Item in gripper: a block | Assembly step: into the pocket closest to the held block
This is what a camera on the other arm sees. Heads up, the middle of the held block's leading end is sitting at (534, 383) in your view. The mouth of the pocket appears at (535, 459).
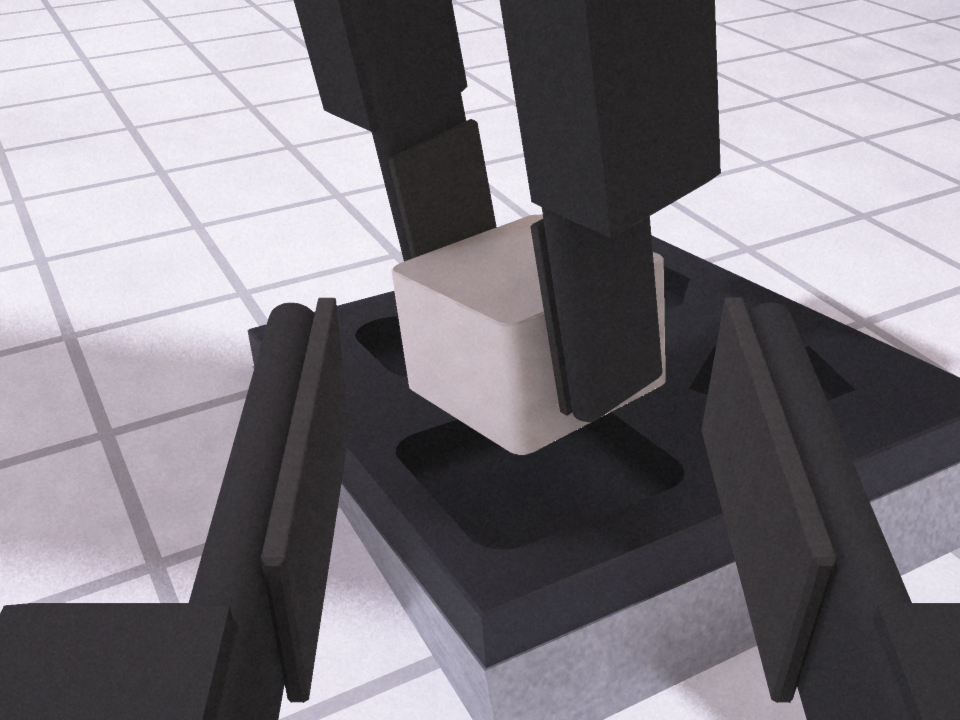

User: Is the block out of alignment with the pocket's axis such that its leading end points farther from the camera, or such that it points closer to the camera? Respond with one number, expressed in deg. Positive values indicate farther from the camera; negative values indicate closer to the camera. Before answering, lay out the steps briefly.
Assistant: Leading end at (534, 383)
20 mm back along its center line: (525, 276)
If it were straight, that would be at (529, 275)
The difference has a component of 0.9 px closer to the camera
At about 2.39 px/mm, that's 0.9 / 2.39 = 0.4 mm
Its back end leans asin(0.4 / 20) = 1° that way, so its leading end points farther from the camera
Answer: 1
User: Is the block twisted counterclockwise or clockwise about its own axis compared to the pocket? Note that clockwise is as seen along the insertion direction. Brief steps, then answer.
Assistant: Across its leading end, its midline runs from (457, 420) to (605, 350)
Matched to the pocket, that would run from (449, 414) to (614, 355)
So it's rolled about 9° counterclockwise
Answer: Counterclockwise
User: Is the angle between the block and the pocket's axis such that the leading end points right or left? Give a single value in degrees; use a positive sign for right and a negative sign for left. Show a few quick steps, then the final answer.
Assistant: Leading end at (534, 383)
20 mm back along its center line: (525, 276)
If it were straight, that would be at (529, 275)
The difference has a component of 4.0 px left
At about 6.19 px/mm, that's 4.0 / 6.19 = 0.6 mm
Its back end leans asin(0.6 / 20) = 2° that way, so its leading end points right
Answer: 2
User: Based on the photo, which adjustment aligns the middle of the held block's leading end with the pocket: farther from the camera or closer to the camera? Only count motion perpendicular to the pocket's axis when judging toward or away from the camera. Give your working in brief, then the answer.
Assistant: Leading end at (534, 383), pocket at (535, 459)
Gap along the axis ≈ 13.2 mm
Pushed straight in, it lands at (538, 449)
Its miss has a component of 9.6 px farther from the camera
Scale that way ≈ 3.08 px/mm
Offset = 9.6 / 3.08 = 3.1 mm
Answer: Closer
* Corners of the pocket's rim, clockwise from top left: (384, 443), (570, 382), (700, 477), (488, 559)
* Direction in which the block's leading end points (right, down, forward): [0.10, 0.88, 0.47]
